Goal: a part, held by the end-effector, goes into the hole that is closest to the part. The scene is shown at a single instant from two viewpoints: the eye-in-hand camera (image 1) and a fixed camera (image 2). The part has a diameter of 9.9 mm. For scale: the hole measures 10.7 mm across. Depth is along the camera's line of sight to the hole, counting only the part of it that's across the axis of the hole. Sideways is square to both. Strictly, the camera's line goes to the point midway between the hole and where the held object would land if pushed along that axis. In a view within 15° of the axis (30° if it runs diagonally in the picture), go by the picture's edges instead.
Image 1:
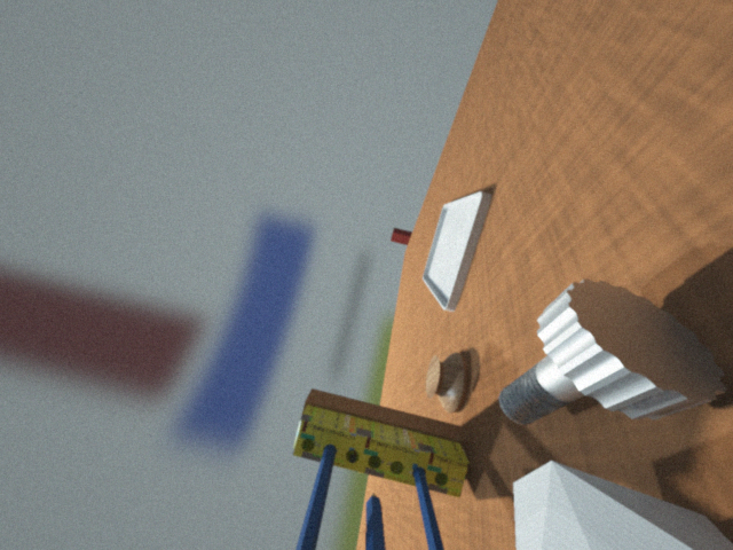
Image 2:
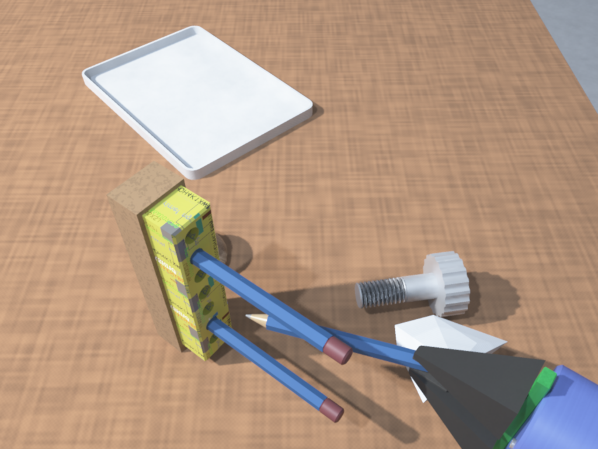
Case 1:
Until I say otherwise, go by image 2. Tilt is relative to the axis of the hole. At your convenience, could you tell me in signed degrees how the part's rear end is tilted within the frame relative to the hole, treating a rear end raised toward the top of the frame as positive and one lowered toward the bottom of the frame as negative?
+19°

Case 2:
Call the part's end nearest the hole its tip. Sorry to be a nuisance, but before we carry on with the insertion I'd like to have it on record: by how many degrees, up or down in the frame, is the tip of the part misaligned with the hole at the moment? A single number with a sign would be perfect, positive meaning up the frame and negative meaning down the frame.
-19°

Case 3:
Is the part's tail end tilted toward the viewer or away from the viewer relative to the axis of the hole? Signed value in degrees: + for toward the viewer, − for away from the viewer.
-4
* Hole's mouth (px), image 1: (374, 462)
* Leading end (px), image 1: (373, 493)
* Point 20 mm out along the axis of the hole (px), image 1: (374, 482)
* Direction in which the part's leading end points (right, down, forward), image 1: [-0.01, 0.33, 0.95]
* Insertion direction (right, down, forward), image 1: [0.01, 0.00, 1.00]
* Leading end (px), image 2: (245, 315)
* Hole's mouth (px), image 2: (204, 292)
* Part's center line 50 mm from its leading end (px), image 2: (325, 336)
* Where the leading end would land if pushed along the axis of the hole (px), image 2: (207, 288)
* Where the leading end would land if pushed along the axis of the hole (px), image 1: (373, 458)
